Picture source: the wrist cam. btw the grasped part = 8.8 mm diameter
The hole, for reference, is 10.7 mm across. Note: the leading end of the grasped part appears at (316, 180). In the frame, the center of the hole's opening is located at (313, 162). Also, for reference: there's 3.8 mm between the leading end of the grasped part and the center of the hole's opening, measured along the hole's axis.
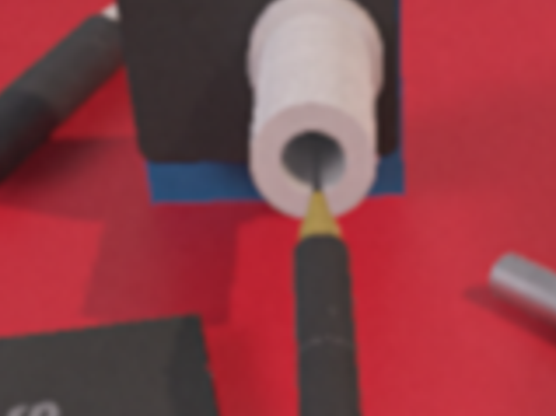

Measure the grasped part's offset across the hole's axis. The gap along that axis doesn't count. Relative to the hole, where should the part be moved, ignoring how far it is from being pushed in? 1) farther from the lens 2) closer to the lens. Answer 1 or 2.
2
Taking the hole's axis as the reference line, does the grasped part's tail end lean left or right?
Right
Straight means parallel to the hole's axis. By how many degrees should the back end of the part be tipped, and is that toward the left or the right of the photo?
3°, toward the left.
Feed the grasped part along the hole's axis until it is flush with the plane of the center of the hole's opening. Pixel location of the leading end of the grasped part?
(317, 170)
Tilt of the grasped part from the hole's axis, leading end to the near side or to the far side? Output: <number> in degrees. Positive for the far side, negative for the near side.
-11
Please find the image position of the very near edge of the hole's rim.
(314, 129)
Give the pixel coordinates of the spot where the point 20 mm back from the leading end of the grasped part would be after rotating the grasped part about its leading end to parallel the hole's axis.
(315, 242)
